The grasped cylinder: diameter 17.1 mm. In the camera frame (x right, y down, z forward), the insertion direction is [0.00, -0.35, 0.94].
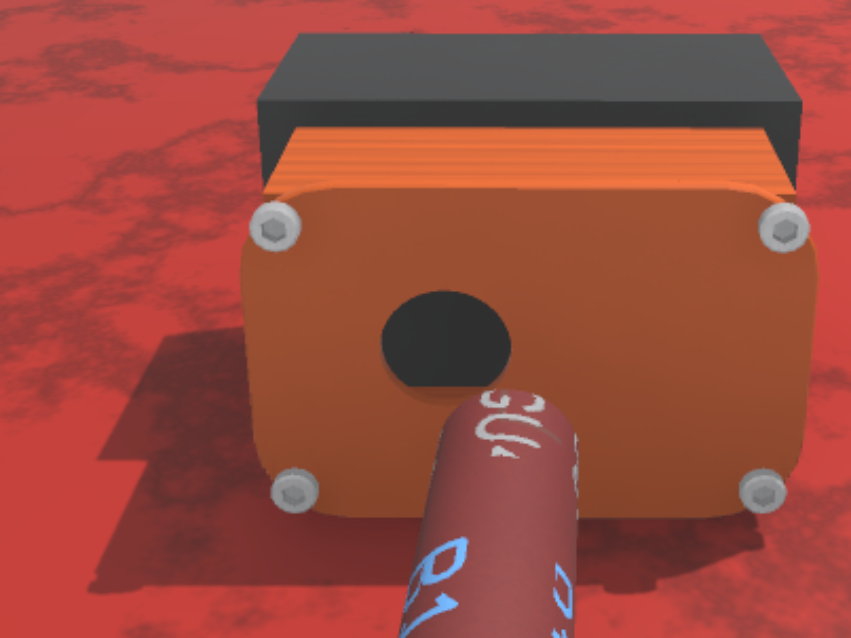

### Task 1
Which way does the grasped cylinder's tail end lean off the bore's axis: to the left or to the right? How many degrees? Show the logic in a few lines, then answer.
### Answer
Tip at (508, 450)
30 mm back along its center line: (488, 626)
If it were straight, that would be at (503, 628)
The difference has a component of 15.7 px to the left
At about 10.11 px/mm, that's 15.7 / 10.11 = 1.6 mm
Its tail end leans asin(1.6 / 30) = 3° that way, so its tip points to the right
Answer: 3° left
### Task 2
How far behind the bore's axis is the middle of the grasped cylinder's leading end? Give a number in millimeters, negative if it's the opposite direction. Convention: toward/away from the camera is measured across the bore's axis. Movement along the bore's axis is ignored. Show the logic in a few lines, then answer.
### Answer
Tip at (508, 450), bore at (445, 349)
Gap along the axis ≈ 19.2 mm
Pushed straight in, it lands at (510, 367)
Its miss has a component of 14.0 px away from the viewer
Scale that way ≈ 6.46 px/mm
Offset = 14.0 / 6.46 = 2.2 mm
Answer: 2.2
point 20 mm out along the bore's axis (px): (435, 434)
